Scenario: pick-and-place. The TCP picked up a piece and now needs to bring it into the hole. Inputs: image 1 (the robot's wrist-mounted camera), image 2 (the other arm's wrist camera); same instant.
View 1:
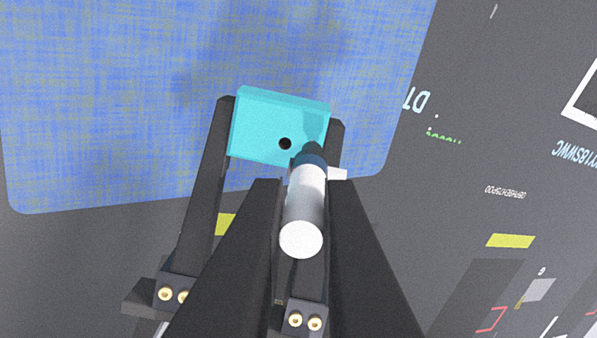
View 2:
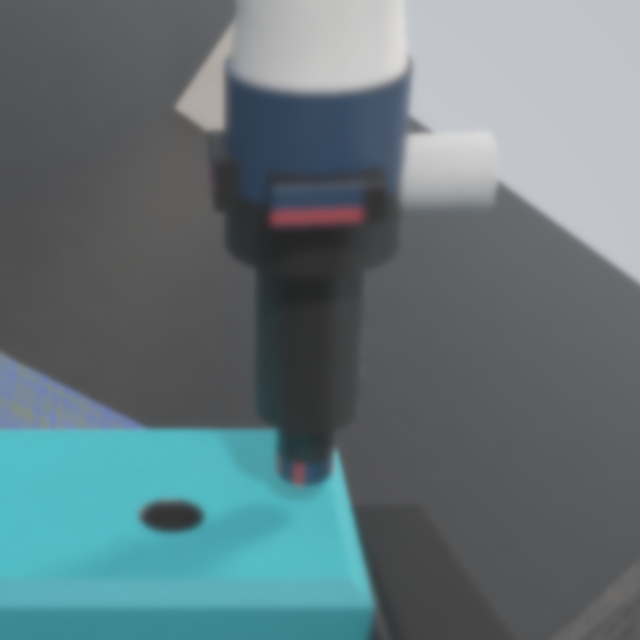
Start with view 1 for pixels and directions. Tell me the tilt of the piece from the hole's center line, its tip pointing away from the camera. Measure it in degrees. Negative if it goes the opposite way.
-3
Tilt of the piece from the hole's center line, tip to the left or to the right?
right
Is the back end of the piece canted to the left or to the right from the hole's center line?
left
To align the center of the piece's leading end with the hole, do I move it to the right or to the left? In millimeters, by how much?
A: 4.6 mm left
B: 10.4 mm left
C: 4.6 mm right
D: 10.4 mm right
B
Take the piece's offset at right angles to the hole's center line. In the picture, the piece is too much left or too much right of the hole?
Too much right
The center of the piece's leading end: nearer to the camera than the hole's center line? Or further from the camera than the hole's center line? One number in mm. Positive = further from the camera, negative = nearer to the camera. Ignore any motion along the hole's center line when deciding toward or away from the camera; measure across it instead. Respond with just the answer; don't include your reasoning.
-1.1
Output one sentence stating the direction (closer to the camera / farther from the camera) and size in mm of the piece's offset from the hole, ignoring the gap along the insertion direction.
The piece is 1.1 mm closer to the camera.
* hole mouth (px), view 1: (285, 143)
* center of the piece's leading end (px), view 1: (312, 145)
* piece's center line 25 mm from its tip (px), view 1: (309, 172)
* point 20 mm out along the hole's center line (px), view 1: (281, 161)
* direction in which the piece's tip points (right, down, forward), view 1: [0.08, -0.38, 0.92]
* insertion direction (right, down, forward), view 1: [0.04, -0.34, 0.94]
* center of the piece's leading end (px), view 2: (304, 471)
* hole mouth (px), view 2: (171, 515)
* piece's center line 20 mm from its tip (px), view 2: (312, 229)
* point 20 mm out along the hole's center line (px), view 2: (173, 271)
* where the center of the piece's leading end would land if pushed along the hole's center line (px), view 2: (302, 499)
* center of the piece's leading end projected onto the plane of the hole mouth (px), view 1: (312, 143)
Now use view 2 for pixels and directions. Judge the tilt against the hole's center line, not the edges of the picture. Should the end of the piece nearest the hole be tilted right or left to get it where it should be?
left
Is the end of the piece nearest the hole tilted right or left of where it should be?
right
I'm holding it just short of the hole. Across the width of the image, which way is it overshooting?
To the right.
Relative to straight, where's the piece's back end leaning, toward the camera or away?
It's leaning toward the camera.
